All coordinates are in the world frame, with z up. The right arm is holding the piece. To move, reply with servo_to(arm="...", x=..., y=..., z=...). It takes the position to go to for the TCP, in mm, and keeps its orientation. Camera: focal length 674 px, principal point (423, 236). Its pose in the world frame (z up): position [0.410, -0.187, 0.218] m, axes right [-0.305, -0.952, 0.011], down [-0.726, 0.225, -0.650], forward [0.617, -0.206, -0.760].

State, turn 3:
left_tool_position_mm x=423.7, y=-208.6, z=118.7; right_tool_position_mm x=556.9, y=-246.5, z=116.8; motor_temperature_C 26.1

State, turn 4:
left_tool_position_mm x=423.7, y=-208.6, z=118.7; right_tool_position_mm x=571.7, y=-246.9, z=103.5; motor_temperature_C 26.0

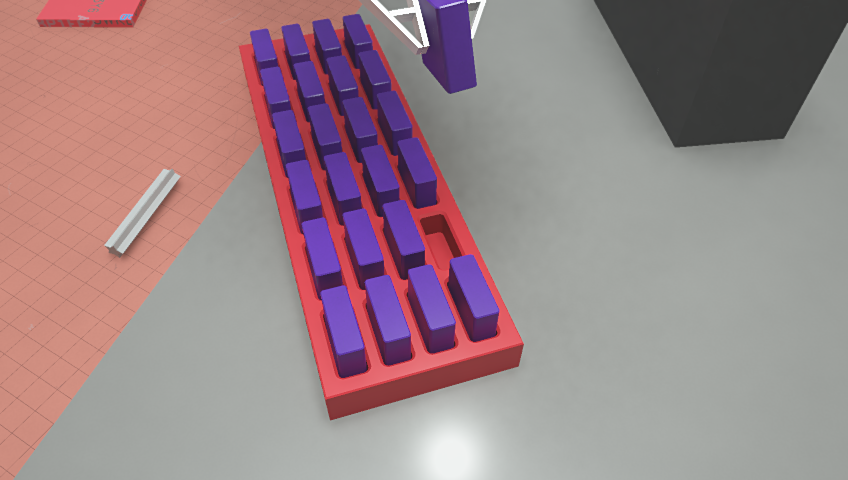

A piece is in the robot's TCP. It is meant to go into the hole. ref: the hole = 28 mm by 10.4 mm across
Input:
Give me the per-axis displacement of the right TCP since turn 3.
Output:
x=14.8, y=-0.4, z=-13.3
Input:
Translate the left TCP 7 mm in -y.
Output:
servo_to(arm="left", x=423.7, y=-215.6, z=118.7)
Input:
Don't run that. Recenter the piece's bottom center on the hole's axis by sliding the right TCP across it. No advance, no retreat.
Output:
servo_to(arm="right", x=571.3, y=-247.2, z=103.5)
